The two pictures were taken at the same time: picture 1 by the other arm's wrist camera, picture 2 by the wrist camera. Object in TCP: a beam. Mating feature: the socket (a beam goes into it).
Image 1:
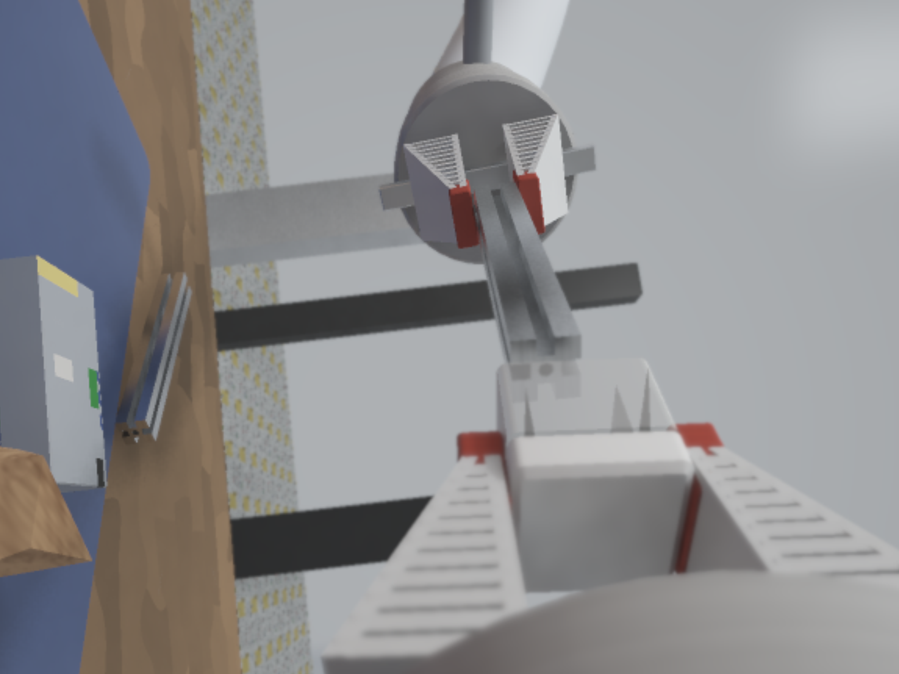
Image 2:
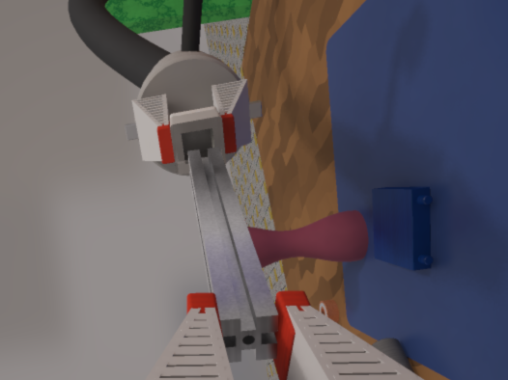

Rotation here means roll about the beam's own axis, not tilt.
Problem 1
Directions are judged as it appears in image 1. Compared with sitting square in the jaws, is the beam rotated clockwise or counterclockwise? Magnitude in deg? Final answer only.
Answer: Clockwise, 5 deg
